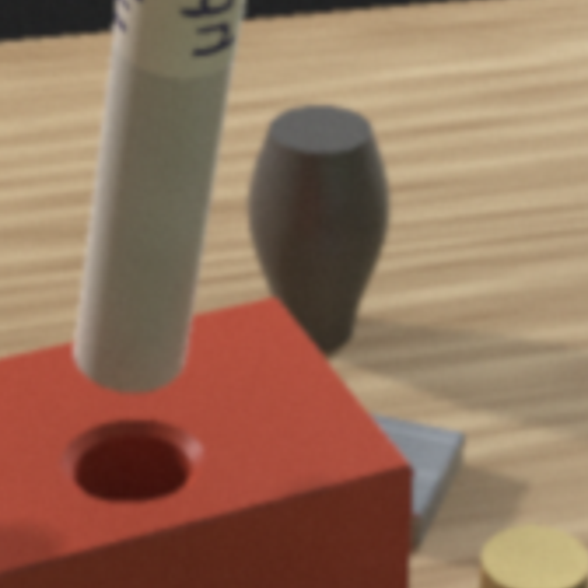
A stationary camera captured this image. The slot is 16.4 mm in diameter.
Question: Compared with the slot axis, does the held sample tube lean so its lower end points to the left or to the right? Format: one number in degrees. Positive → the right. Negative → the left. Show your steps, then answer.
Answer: Lower end at (129, 359)
50 mm back along its center line: (171, 69)
If it were straight, that would be at (122, 31)
The difference has a component of 47.1 px to the right
At about 7.99 px/mm, that's 47.1 / 7.99 = 5.9 mm
Its tail end leans asin(5.9 / 50) = 7° that way, so its lower end points to the left
Final answer: -7

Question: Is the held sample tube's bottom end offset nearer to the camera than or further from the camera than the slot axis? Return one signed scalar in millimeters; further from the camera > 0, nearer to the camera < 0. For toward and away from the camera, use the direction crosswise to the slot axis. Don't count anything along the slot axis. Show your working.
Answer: Lower end at (129, 359), slot at (132, 460)
Gap along the axis ≈ 13.3 mm
Pushed straight in, it lands at (130, 438)
Its miss has a component of 21.1 px further from the camera
Scale that way ≈ 4.21 px/mm
Offset = 21.1 / 4.21 = 5.0 mm
Final answer: +5.0

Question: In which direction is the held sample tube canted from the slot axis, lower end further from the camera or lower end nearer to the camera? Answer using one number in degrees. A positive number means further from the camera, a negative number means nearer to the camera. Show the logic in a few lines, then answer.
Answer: If it were straight, the held sample tube would be seen about 57° from end-on
It's seen about 47° from end-on
Its tail end leans 57 - 47 = 10° nearer to the camera, so its lower end points further from the camera
Final answer: +10

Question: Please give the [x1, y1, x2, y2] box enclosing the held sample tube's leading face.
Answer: [78, 325, 178, 394]

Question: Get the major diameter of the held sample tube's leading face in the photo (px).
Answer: 100 px

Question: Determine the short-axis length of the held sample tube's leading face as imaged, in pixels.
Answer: 68 px

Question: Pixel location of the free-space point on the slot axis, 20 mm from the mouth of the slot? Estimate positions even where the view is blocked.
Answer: (130, 337)

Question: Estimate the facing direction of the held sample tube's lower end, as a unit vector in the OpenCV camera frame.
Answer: [-0.20, 0.79, 0.58]
